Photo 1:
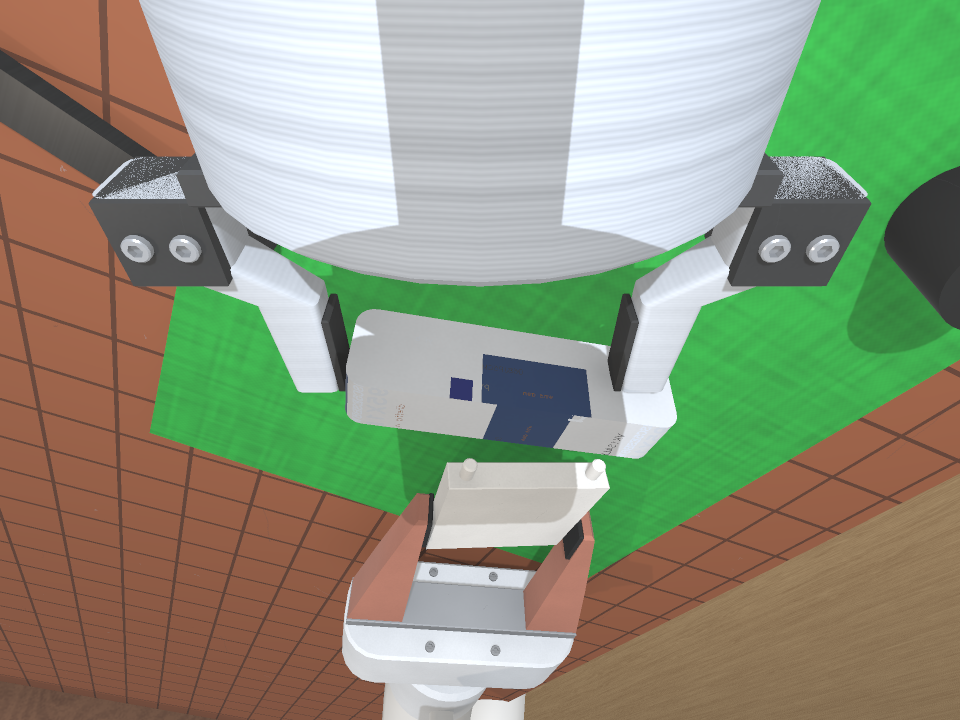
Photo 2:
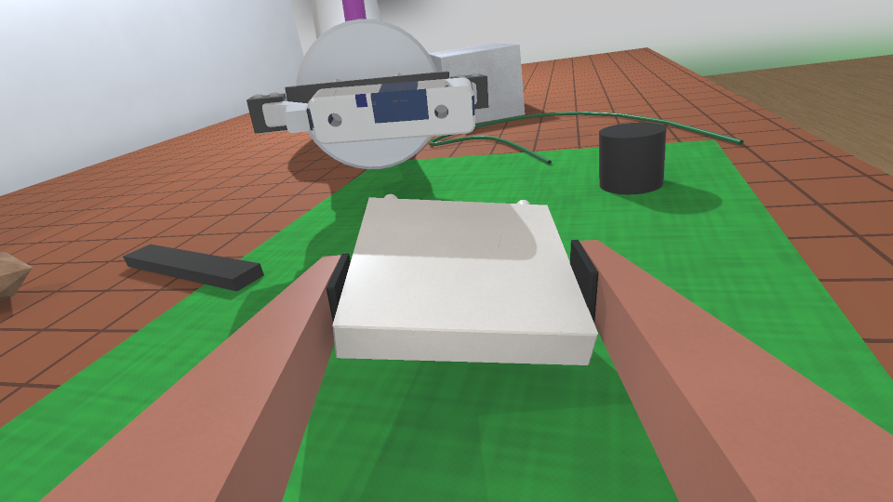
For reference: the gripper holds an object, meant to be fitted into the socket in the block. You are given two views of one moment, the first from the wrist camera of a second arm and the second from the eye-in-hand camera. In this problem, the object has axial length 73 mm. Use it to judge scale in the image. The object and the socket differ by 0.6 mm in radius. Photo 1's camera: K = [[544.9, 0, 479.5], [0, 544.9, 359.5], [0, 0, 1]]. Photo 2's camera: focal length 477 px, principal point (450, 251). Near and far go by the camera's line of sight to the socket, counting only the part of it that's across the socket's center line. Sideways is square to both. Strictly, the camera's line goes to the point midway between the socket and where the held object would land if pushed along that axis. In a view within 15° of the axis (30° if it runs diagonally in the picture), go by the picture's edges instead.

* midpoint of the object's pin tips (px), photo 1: (537, 464)
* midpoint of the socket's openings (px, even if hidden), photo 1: (494, 406)
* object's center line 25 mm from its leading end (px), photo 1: (518, 493)
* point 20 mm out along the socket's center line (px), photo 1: (477, 445)
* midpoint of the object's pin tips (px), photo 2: (457, 202)
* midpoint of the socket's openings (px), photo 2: (388, 115)
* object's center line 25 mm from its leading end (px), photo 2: (459, 239)
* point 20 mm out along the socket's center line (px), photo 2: (383, 131)
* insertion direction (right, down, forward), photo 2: [-0.01, -0.55, 0.84]
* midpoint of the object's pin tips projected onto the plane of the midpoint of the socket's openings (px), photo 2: (454, 145)
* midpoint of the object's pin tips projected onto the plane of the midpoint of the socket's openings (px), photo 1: (596, 370)
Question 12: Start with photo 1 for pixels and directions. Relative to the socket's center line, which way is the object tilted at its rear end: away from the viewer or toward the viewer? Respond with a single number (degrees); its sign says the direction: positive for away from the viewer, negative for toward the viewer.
0
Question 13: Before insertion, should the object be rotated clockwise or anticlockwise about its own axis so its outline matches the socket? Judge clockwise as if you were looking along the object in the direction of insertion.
anticlockwise
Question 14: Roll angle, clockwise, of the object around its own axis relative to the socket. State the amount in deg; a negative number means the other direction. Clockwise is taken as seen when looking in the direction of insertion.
7
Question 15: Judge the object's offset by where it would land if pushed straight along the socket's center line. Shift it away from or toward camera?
Toward
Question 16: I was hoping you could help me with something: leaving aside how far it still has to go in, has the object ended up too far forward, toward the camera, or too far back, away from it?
back
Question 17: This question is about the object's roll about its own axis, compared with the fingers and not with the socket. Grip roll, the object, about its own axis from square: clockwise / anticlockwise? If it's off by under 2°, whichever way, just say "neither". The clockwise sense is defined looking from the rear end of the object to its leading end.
clockwise
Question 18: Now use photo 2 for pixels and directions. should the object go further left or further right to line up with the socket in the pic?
further left
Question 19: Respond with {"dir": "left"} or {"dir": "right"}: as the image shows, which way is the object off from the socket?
{"dir": "right"}
